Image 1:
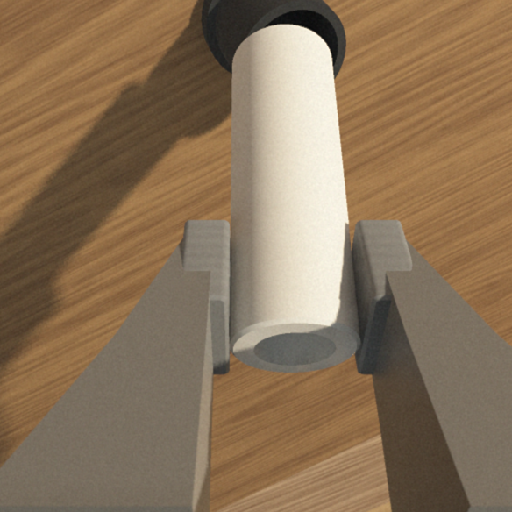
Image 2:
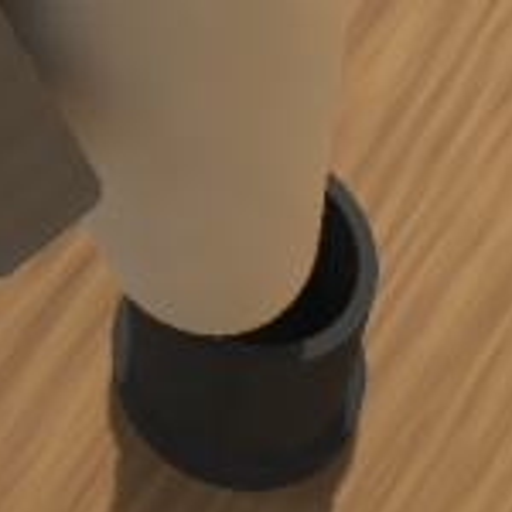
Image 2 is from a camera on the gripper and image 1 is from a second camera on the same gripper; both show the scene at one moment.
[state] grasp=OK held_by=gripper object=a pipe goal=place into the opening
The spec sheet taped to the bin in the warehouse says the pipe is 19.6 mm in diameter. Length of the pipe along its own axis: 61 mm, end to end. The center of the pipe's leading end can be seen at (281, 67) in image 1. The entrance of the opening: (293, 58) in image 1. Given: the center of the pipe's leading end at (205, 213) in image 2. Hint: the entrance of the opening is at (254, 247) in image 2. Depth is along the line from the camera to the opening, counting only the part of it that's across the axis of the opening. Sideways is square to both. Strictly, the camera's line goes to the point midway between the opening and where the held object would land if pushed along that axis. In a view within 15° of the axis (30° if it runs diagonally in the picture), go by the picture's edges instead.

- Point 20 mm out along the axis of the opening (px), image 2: (273, 69)
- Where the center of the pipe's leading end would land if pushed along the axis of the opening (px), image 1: (272, 54)
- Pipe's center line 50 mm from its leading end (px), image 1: (291, 288)

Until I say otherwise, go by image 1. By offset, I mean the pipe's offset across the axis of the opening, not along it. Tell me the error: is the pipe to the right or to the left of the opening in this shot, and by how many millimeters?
To the left, 3 millimeters

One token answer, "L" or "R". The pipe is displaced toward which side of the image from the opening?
L

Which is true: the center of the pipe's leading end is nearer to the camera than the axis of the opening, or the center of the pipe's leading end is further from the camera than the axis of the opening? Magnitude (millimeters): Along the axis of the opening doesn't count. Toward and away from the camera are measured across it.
Nearer, 4 mm

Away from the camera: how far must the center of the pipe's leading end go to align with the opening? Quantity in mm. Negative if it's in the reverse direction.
4
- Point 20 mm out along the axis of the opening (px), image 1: (331, 108)

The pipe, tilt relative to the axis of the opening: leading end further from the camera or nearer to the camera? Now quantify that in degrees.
Nearer, 1 degree
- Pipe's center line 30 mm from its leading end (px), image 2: (173, 46)

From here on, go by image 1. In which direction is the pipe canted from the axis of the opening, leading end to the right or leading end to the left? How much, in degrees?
Right, 22 degrees

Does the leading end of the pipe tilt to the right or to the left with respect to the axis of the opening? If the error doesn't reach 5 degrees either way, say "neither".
Right
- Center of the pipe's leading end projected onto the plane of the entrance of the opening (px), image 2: (204, 255)

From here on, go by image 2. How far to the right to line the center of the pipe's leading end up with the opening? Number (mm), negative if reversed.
4

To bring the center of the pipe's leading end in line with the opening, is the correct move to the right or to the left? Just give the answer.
Right
